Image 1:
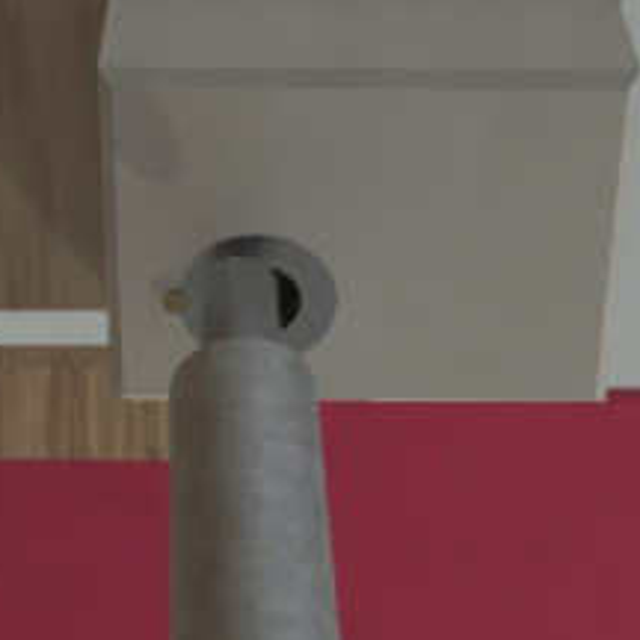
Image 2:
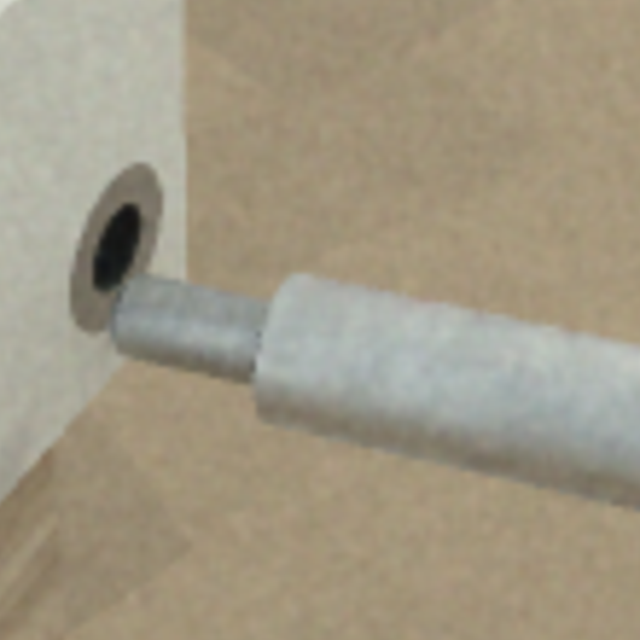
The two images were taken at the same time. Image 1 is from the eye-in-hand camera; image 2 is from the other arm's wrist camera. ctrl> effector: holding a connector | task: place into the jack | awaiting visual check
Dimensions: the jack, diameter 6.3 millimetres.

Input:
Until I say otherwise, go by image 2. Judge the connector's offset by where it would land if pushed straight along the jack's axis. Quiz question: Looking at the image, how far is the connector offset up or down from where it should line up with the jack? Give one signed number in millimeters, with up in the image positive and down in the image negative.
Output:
-4 mm
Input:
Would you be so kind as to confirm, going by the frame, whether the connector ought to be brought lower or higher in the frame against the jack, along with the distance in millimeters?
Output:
Higher, 4 mm
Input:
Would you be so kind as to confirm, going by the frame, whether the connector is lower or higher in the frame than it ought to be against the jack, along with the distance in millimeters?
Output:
Lower, 4 mm
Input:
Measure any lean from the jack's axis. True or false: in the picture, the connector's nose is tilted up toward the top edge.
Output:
False
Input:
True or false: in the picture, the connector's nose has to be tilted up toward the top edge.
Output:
True
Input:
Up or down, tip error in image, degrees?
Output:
Down 7°
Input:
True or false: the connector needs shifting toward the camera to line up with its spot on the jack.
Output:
False
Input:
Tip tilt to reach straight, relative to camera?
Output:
3° away from the camera.
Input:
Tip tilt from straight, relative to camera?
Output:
3° toward the camera.
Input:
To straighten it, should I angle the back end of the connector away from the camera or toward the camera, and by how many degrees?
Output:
Toward the camera, 3 degrees
